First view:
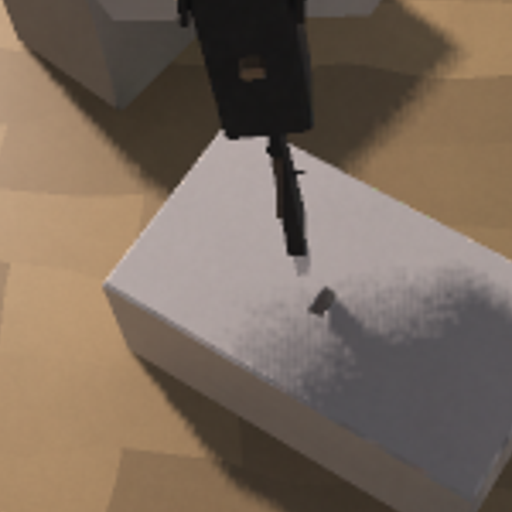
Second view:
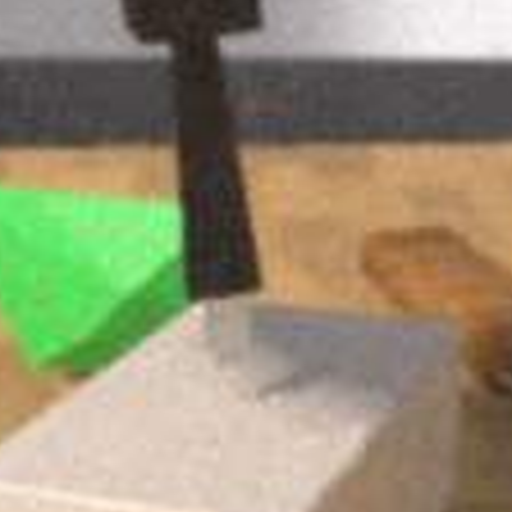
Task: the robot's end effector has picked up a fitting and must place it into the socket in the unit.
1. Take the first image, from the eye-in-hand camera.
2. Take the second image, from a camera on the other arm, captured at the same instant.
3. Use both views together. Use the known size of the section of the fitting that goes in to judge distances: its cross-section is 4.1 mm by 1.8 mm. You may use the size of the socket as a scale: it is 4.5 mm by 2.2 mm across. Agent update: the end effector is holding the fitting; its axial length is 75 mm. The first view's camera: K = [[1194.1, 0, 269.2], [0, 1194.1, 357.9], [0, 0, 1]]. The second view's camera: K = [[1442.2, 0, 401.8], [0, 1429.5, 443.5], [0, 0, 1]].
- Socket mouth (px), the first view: (323, 302)
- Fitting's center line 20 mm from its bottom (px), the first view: (285, 179)
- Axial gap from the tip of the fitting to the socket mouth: 0.005 m
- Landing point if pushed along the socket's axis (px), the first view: (304, 280)
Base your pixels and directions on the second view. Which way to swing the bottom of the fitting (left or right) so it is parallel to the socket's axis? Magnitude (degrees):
5° left
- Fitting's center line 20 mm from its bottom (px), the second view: (211, 185)
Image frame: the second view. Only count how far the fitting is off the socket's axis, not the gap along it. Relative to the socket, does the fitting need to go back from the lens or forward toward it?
Back from the lens, 3 mm.
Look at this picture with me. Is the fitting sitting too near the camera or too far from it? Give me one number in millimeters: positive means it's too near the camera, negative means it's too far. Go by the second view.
+3 mm
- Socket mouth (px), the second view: (260, 396)
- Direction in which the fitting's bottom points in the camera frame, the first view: [0.14, 0.48, 0.87]
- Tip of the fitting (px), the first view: (303, 264)
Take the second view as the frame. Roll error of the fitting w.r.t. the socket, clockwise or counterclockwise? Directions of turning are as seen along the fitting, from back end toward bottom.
Counterclockwise
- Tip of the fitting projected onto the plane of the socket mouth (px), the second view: (234, 408)
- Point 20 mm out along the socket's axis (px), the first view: (321, 236)
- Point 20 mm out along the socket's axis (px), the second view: (258, 222)
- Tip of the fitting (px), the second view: (233, 362)
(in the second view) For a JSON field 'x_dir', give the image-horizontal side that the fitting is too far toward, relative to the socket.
left
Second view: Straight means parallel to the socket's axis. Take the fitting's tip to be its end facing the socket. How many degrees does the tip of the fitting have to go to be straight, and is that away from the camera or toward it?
6°, toward the camera
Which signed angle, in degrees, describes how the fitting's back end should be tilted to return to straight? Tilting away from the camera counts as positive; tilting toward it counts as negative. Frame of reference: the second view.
+6°
